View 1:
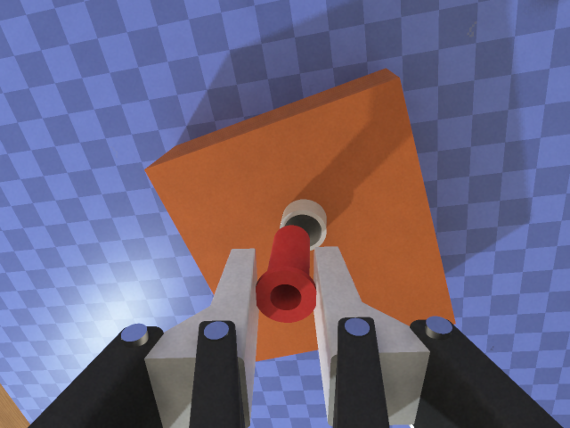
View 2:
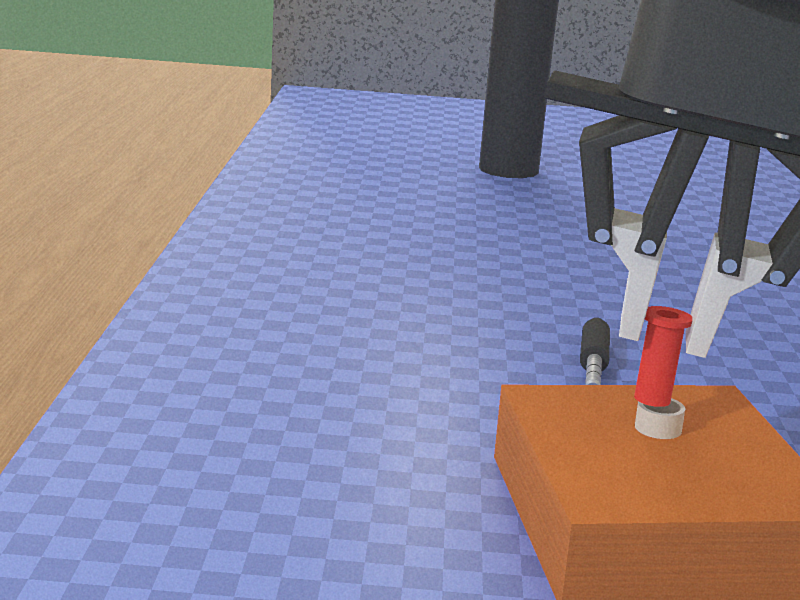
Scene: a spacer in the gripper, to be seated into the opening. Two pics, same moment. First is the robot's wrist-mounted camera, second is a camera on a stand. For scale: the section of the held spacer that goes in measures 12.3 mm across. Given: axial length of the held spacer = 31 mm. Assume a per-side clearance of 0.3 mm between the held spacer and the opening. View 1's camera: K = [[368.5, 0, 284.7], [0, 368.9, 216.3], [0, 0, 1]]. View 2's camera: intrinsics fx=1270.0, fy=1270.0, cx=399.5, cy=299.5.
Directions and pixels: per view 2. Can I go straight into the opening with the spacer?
No. Swing the spacer's back end 2.0° left and 2.7° toward the camera, pivoting on its tip. Shift the spacer 3.4 mm right and 2.6 mm away from the camera. Then push it straight in.
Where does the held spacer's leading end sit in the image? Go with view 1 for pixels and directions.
(291, 241)
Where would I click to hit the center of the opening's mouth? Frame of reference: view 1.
(302, 231)
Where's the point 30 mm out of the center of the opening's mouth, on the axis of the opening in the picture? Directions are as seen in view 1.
(295, 286)
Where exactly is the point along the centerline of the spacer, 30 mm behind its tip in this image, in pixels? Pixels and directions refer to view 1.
(285, 295)
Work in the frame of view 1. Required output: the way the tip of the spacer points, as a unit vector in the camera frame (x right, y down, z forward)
[0.07, -0.41, 0.91]
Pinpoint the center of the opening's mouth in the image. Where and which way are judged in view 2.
(661, 405)
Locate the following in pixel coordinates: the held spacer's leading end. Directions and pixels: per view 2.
(652, 399)
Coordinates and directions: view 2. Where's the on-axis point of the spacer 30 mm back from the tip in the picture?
(667, 316)
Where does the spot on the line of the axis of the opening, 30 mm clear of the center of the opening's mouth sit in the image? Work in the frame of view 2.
(673, 324)
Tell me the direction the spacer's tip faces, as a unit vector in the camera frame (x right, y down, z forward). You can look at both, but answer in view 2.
[-0.11, 0.94, 0.31]
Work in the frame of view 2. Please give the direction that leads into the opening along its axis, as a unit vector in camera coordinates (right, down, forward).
[-0.07, 0.93, 0.35]
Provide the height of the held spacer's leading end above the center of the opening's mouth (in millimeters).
2.9 mm
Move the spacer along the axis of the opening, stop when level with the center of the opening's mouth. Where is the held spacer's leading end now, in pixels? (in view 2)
(651, 407)
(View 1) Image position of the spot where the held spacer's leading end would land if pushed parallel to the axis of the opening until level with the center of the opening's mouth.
(292, 237)
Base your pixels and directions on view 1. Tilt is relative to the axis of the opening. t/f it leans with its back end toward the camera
true
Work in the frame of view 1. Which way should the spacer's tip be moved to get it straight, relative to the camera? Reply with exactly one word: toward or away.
toward
